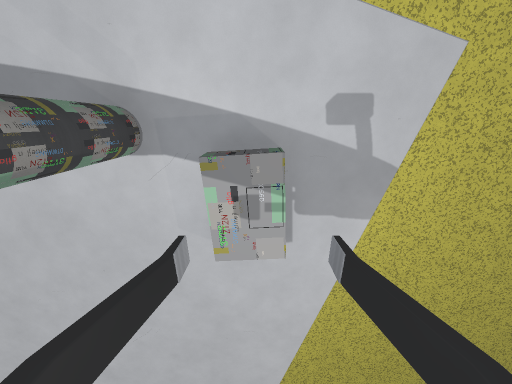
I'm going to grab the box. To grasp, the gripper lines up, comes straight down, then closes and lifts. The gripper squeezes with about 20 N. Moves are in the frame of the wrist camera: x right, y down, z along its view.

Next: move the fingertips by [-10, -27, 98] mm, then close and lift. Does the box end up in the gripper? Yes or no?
Yes
